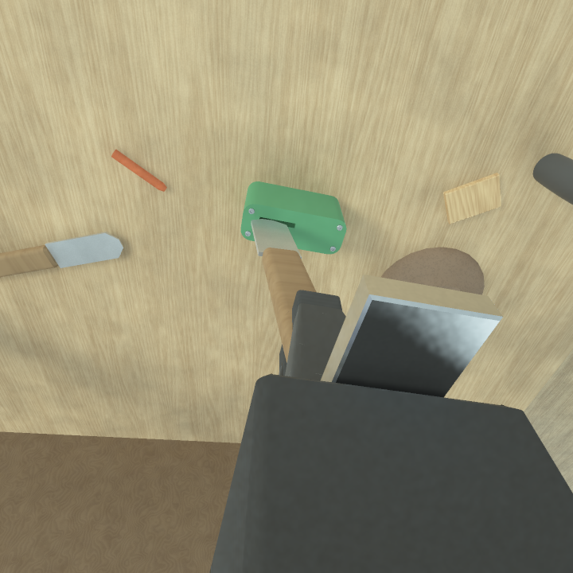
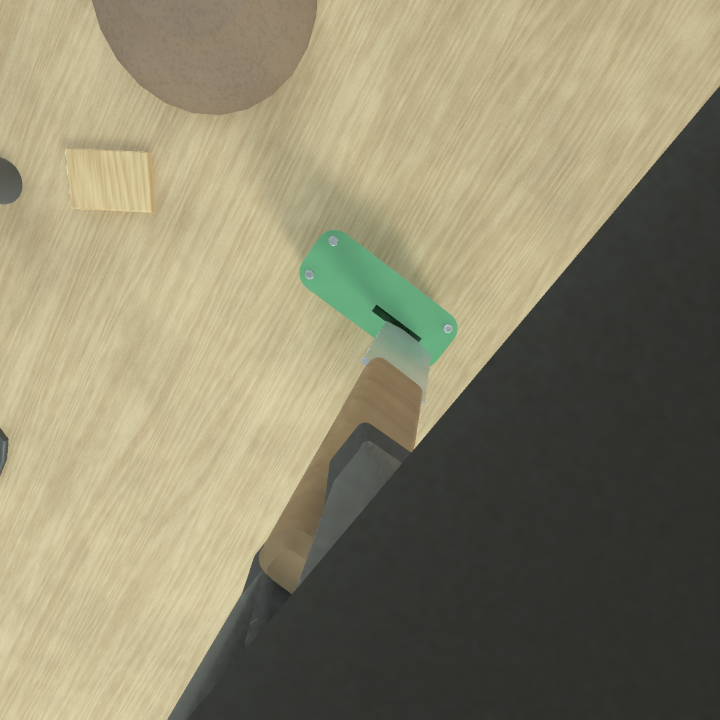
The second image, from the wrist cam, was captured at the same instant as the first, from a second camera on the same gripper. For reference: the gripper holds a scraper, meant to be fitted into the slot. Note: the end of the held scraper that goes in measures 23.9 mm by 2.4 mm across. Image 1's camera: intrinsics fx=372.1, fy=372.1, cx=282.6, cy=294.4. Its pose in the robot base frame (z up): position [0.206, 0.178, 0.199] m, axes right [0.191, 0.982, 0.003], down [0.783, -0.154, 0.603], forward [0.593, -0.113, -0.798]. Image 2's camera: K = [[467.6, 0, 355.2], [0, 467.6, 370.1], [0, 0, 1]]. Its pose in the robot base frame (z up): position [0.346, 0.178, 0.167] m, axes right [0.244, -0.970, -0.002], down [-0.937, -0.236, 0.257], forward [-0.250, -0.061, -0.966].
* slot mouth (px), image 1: (277, 222)
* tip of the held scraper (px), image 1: (267, 220)
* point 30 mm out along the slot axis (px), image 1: (276, 244)
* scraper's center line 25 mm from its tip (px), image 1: (271, 233)
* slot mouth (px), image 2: (396, 324)
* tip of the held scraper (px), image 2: (408, 335)
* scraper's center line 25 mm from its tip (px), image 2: (403, 351)
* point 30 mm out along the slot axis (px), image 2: (403, 337)
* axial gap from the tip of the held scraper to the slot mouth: 1.0 mm
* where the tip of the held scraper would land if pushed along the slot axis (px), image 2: (408, 335)
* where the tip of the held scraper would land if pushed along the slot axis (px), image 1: (267, 219)

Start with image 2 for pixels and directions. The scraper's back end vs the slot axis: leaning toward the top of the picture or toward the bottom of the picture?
down

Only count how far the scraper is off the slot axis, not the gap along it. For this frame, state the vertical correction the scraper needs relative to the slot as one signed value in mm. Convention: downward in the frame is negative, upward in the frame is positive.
+4.7 mm

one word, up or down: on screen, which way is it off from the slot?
down

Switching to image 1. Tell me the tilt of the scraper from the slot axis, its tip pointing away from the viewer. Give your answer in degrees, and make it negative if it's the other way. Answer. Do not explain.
8

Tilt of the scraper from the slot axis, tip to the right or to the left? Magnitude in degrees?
8° left

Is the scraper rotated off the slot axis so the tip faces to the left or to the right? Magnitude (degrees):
8° left
